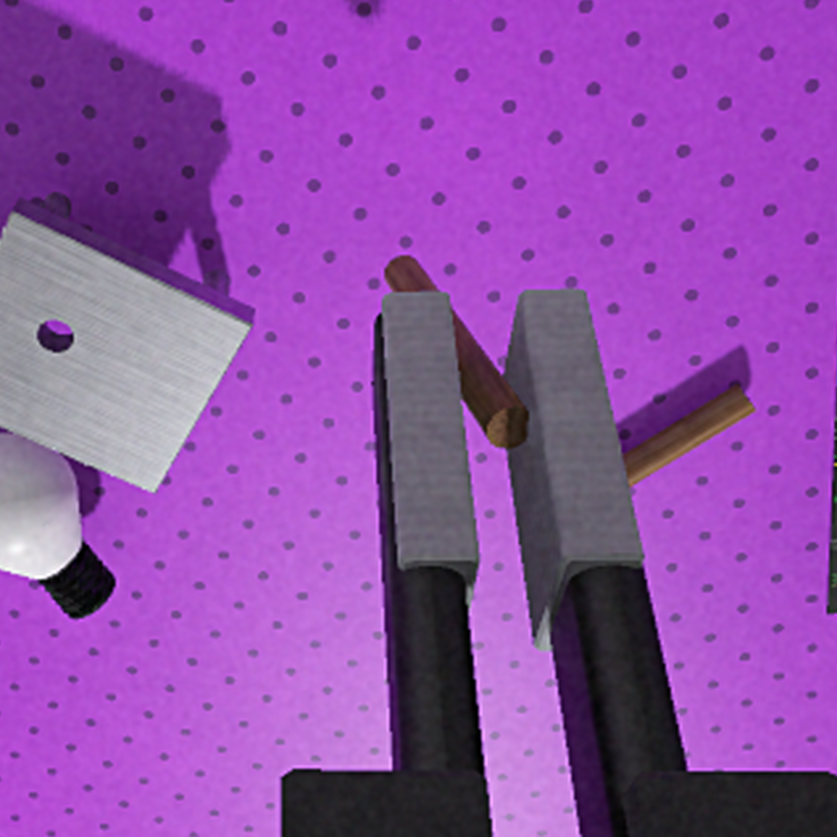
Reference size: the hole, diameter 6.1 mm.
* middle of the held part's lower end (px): (402,272)
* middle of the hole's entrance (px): (55,336)
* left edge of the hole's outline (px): (36,333)
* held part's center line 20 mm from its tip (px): (443,331)
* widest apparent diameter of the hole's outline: 38 px
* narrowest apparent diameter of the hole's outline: 32 px
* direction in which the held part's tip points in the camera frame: [-0.17, -0.45, 0.88]
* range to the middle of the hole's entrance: 18.4 cm
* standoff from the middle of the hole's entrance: 2 mm
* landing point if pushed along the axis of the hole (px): (401,266)
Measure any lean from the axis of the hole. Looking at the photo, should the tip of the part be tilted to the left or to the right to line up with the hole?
To the right.
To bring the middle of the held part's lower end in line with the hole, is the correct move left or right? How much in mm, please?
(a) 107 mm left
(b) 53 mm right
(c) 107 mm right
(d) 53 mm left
d
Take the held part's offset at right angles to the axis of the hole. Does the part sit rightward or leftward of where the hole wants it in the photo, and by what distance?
Rightward, 53 mm
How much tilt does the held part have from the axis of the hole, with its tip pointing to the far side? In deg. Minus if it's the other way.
2.2
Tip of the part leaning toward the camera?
No
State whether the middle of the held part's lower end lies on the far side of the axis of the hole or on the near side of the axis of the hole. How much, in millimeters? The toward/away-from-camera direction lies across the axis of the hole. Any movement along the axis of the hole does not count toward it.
21 mm to the near side
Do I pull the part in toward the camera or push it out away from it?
Push it out away from the camera, 21 mm.
